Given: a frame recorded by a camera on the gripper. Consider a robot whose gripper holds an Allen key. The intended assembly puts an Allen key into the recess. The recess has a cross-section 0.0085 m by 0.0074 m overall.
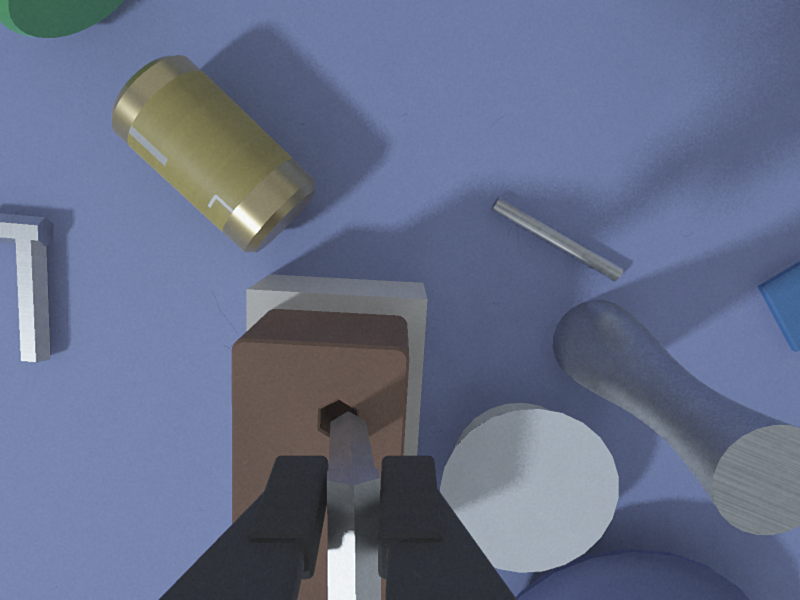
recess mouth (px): (338, 420)
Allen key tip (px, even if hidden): (348, 430)
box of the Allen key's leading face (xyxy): [333, 414, 363, 446]
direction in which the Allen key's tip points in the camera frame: [-0.11, -0.04, 0.99]

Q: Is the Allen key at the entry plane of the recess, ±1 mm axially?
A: yes
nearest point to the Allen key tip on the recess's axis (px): (337, 421)
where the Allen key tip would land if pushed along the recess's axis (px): (348, 429)

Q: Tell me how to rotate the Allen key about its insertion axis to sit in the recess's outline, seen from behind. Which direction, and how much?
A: Clockwise, 3 degrees

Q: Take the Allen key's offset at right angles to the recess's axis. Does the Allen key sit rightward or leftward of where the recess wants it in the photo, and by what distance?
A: Rightward, 2.5 mm

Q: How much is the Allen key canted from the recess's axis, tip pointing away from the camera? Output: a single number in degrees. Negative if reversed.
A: 10

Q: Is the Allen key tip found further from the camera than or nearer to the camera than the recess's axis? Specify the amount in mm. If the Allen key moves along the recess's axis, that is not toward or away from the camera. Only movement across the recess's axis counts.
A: further, 1.3 mm

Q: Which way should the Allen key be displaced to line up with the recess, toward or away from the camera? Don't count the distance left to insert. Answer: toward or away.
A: toward

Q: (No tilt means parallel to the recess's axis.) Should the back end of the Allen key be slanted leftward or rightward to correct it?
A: It should be slanted leftward.

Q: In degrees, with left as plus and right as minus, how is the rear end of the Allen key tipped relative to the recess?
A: -4°
